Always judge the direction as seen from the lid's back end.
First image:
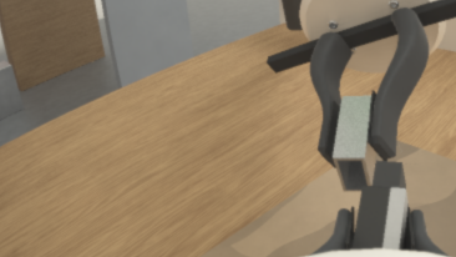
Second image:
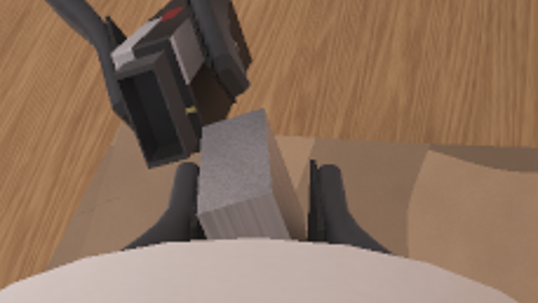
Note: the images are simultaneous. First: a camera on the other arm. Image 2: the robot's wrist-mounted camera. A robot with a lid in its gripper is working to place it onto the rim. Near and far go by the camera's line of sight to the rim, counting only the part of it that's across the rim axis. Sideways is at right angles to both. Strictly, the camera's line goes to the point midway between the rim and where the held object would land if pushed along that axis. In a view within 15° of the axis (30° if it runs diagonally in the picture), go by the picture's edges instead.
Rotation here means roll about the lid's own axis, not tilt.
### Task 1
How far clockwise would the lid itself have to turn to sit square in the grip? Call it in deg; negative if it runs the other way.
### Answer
20
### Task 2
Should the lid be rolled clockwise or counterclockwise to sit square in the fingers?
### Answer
clockwise
